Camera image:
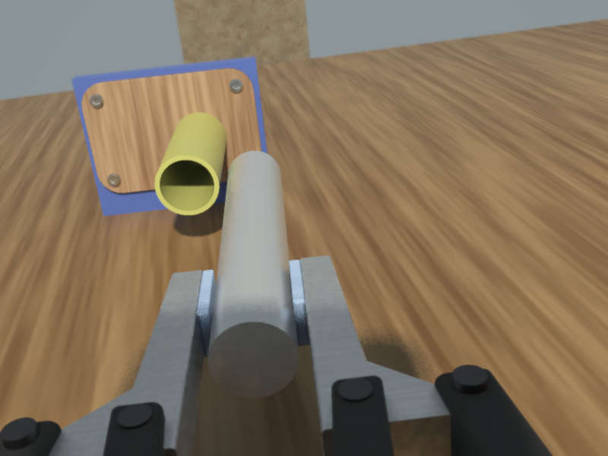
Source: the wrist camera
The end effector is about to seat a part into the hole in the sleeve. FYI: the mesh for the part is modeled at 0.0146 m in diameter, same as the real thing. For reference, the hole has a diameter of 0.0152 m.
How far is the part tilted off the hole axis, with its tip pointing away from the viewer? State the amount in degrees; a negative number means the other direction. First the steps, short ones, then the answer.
Tip at [254, 175]
50 mm back along its center line: [254, 254]
If it were straight, that would be at [252, 253]
The difference has a component of 0.2 px toward the viewer
At about 4.25 px/mm, that's 0.2 / 4.25 = 0.0 mm
Its tail end leans asin(0.0 / 50) = 0° that way
=> 0
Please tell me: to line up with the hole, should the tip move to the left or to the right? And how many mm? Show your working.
Tip at [254, 175], hole at [187, 185]
Gap along the axis ≈ 0.2 mm
Pushed straight in, it lands at [254, 175]
Its miss has a component of 65.3 px to the right
Scale that way ≈ 3.62 px/mm
Offset = 65.3 / 3.62 = 18.0 mm
=> 18.0 mm left
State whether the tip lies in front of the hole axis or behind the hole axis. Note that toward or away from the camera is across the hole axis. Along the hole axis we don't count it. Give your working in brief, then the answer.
Tip at [254, 175], hole at [187, 185]
Gap along the axis ≈ 0.2 mm
Pushed straight in, it lands at [254, 175]
Its miss has a component of 20.8 px toward the viewer
Scale that way ≈ 3.38 px/mm
Offset = 20.8 / 3.38 = 6.2 mm
=> In front
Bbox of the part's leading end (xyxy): [228, 150, 280, 200]
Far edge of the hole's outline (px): [183, 210]
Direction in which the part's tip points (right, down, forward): [-0.06, -0.40, 0.91]
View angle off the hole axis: 21°
